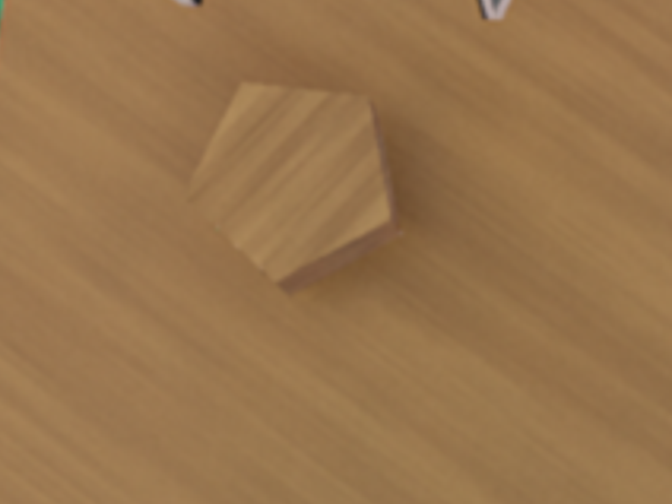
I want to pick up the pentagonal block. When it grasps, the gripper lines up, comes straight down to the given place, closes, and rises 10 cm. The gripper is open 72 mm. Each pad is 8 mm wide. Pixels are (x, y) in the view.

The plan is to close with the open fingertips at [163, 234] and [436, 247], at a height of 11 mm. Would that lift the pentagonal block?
No.
